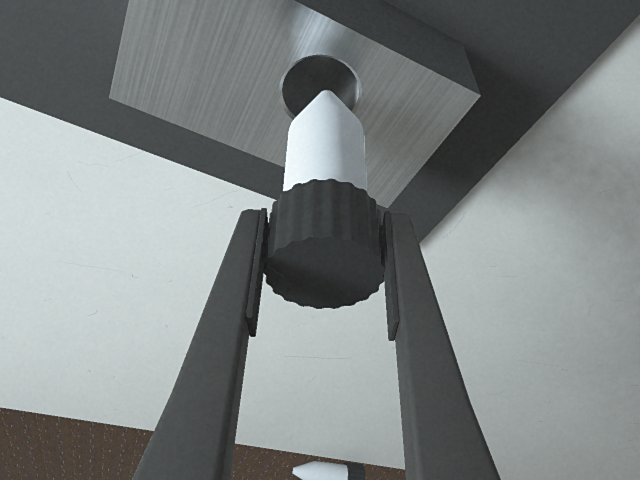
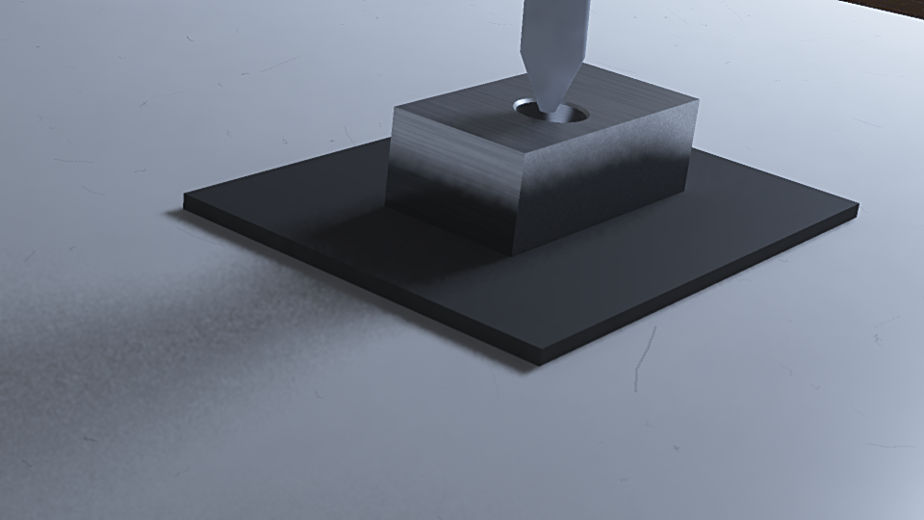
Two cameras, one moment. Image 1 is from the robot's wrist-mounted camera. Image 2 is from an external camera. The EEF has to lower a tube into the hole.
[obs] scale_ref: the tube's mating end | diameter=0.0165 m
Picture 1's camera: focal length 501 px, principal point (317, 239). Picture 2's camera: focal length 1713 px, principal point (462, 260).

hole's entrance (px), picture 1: (320, 94)
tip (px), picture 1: (326, 97)
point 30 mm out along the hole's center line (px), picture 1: (316, 176)
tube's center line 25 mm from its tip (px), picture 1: (325, 168)
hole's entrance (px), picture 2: (551, 110)
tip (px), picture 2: (547, 110)
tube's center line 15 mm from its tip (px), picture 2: (552, 53)
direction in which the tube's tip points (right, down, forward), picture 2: [-0.07, 0.92, 0.38]
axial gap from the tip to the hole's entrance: 0.2 mm
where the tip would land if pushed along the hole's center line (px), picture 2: (547, 111)
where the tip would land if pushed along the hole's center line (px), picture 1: (326, 97)

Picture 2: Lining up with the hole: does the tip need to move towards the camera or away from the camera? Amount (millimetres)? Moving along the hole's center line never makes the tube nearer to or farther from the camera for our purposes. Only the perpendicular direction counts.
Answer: 1.4 mm away

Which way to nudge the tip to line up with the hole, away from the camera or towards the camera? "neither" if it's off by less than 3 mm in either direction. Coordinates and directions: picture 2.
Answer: neither

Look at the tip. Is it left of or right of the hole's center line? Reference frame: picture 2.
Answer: left

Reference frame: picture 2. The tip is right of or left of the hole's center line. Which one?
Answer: left

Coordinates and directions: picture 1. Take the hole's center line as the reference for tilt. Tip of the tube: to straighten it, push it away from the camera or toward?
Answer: Away

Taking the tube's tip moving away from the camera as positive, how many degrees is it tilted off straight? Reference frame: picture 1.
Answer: -2°
